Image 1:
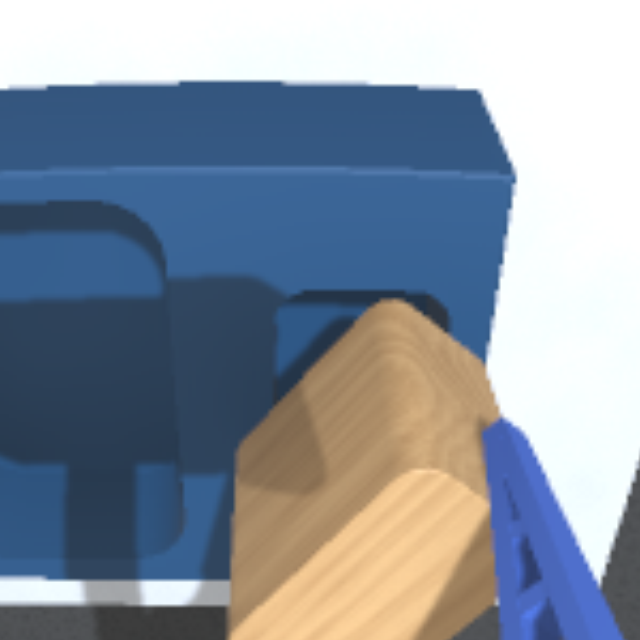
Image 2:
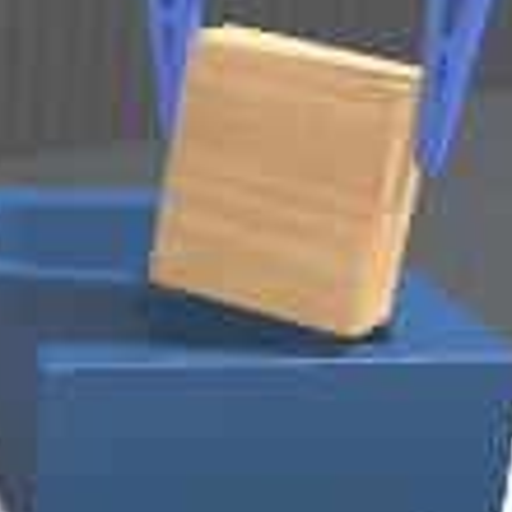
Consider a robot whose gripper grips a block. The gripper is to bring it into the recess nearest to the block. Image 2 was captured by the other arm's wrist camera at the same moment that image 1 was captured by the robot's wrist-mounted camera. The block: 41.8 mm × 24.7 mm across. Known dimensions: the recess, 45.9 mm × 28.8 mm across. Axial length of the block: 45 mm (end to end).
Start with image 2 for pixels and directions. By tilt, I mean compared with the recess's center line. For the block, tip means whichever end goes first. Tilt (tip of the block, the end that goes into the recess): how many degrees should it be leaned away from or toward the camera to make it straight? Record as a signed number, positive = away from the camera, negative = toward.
1.7°
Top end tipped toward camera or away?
away
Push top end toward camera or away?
toward
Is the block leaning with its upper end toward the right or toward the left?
Its upper end is leaning toward the right.
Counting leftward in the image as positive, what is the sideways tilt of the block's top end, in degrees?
-5.2°
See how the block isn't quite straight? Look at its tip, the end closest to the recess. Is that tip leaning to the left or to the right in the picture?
Left
